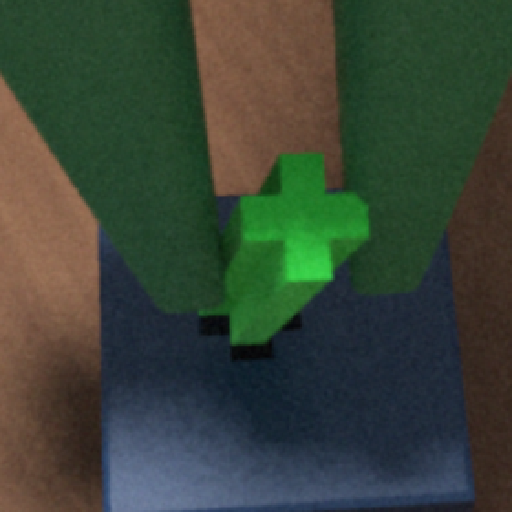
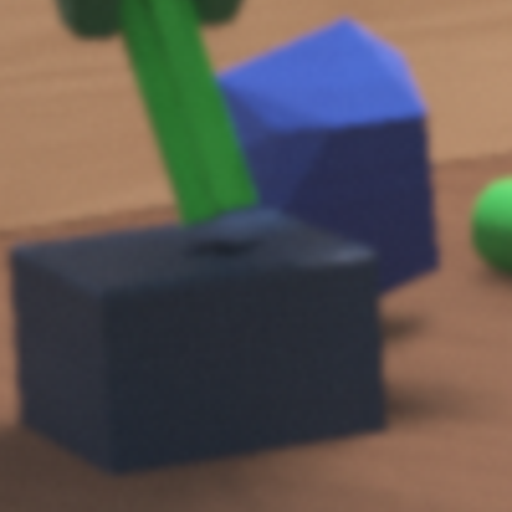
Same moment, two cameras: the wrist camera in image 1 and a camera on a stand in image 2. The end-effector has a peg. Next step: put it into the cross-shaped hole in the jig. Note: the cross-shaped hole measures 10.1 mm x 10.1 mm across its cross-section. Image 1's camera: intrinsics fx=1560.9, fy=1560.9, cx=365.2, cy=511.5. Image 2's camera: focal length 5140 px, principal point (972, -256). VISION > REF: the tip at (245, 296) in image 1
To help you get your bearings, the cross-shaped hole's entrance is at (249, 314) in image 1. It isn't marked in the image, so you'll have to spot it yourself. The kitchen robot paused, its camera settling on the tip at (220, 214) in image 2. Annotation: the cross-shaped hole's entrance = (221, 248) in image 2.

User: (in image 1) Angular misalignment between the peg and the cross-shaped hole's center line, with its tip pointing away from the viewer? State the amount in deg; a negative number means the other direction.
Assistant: 20
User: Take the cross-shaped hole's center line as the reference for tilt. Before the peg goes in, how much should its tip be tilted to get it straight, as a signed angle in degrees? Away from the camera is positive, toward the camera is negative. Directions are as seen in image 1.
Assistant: -20°
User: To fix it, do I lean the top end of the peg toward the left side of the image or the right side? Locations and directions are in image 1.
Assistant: Left side
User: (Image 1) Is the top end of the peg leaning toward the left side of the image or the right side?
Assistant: Right side
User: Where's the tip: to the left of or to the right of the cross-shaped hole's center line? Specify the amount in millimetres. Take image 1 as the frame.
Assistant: 0 mm
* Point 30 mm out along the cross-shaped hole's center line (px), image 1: (226, 148)
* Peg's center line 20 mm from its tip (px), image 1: (270, 262)
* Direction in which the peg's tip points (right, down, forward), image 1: [-0.18, 0.01, 0.98]
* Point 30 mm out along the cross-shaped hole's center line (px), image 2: (207, 8)
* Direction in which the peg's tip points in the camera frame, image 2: [0.33, 0.94, -0.12]
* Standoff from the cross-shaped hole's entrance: 4 mm
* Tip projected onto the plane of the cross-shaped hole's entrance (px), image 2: (222, 247)
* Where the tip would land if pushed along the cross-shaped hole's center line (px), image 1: (247, 316)
